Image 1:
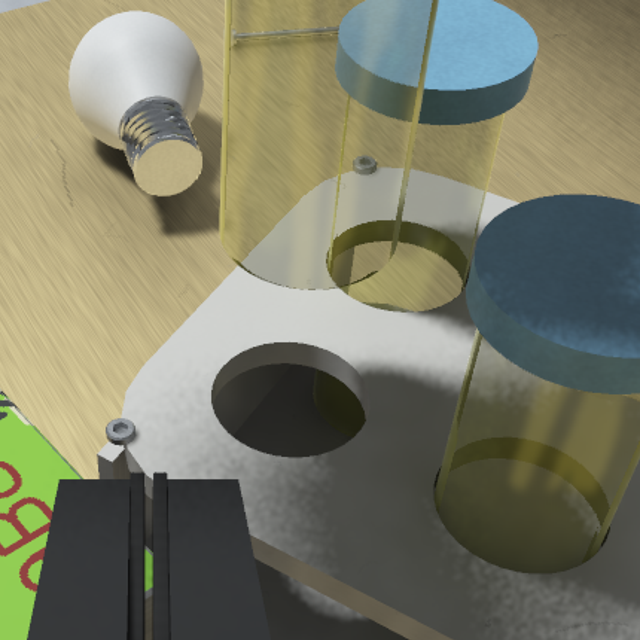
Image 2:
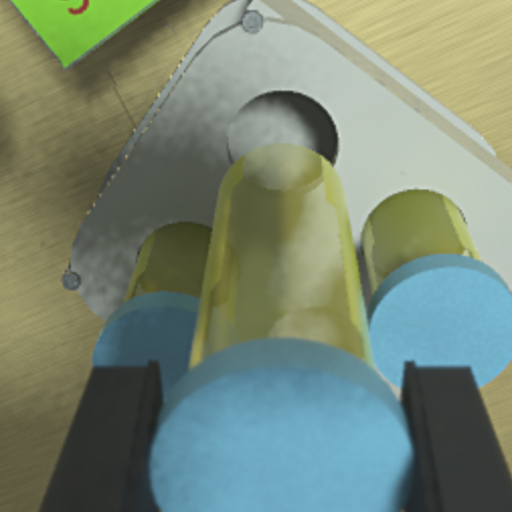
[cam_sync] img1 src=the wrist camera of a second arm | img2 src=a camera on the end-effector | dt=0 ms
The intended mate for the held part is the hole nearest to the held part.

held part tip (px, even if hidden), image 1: (307, 236)
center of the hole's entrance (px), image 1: (290, 397)
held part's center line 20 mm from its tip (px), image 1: (319, 110)
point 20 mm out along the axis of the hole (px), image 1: (299, 303)
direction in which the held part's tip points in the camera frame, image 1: [0.03, 0.68, 0.73]
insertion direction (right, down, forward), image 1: [0.03, 0.68, 0.73]
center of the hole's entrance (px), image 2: (282, 145)
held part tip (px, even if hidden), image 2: (281, 202)
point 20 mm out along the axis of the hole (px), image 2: (282, 177)
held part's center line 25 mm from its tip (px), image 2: (281, 260)
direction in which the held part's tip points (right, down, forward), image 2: [0.00, -0.49, 0.87]
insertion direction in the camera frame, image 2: [0.00, -0.49, 0.87]
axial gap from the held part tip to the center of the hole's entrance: 32.6 mm
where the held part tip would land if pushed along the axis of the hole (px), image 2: (281, 146)
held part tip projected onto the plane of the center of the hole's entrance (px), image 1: (291, 397)
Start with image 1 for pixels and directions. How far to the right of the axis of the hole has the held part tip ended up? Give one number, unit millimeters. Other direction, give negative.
+0.3
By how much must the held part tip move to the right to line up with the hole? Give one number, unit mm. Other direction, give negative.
-0.3
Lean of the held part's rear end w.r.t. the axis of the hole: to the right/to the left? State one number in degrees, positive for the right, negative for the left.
0
